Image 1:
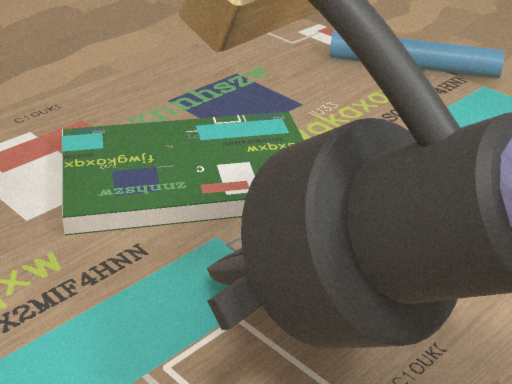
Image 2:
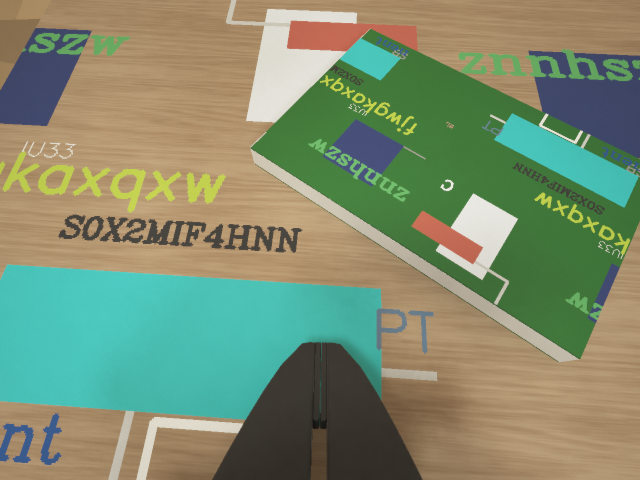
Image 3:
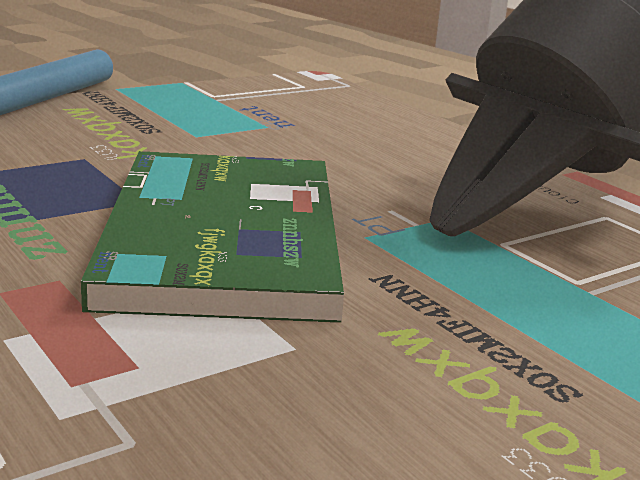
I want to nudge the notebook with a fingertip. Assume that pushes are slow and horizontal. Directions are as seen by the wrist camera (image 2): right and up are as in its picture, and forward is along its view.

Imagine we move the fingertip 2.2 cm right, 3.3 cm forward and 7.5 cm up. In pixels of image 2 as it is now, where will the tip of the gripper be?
[371, 152]

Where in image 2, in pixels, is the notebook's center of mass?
[448, 166]

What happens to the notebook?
It slides, and turns clockwise by about 20° (seen from above).

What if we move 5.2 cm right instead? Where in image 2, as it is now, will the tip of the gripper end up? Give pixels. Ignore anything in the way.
[472, 346]
